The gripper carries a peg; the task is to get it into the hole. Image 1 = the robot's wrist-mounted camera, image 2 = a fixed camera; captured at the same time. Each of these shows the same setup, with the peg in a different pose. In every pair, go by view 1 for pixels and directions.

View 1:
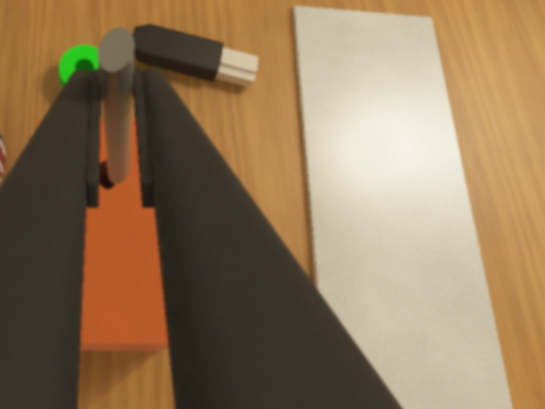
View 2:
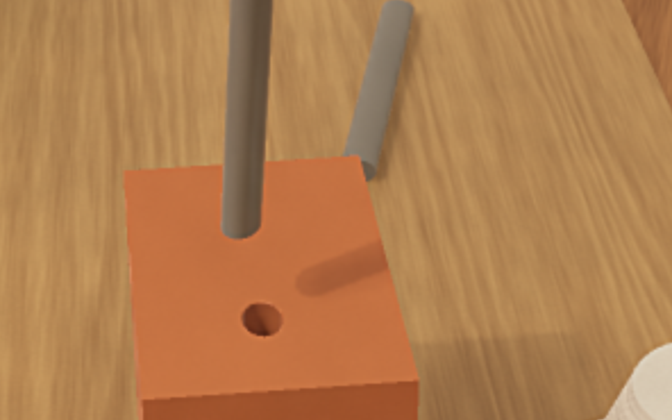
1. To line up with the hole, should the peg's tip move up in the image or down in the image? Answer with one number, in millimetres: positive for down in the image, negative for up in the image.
-2.6
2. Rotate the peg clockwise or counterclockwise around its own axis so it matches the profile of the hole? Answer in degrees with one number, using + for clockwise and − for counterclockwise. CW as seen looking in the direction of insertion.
-22
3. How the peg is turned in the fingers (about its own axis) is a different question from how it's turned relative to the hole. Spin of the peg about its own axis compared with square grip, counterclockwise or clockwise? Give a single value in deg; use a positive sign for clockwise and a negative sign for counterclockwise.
20
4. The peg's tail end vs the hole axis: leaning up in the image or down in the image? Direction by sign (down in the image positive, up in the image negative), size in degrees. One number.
1
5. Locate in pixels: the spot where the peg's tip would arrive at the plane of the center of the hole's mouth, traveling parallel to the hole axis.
[116, 183]

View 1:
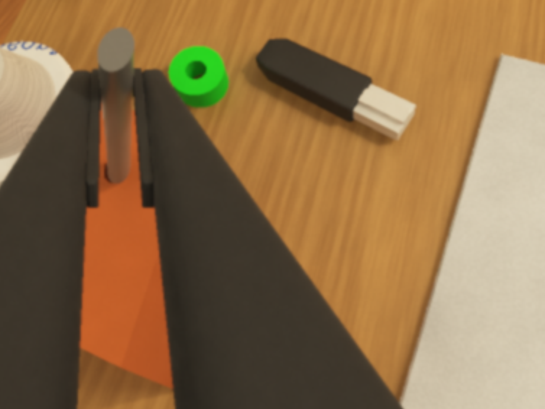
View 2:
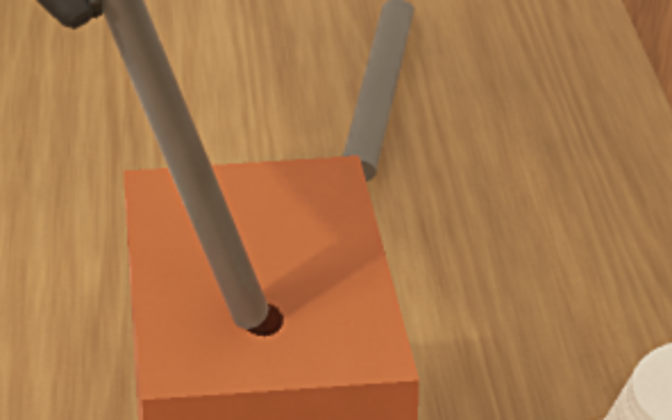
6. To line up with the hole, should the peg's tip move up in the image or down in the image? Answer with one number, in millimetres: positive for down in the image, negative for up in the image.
-1.1
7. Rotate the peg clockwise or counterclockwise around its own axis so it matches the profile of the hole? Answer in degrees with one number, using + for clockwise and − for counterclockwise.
0
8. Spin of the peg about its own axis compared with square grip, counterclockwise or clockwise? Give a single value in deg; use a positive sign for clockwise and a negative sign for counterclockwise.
22
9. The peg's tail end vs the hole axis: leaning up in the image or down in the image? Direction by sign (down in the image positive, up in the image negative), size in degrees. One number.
7
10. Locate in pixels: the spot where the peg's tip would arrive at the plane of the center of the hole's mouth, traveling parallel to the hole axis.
[120, 170]
